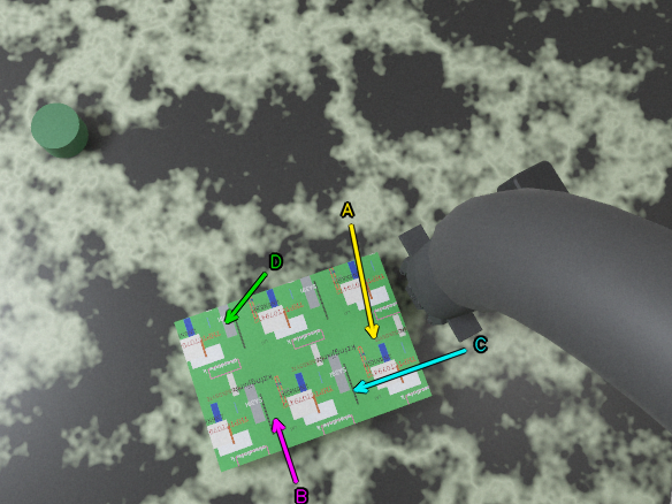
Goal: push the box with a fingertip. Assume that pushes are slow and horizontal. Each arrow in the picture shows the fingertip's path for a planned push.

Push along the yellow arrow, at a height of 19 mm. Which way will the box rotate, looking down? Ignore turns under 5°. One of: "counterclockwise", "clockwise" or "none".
clockwise
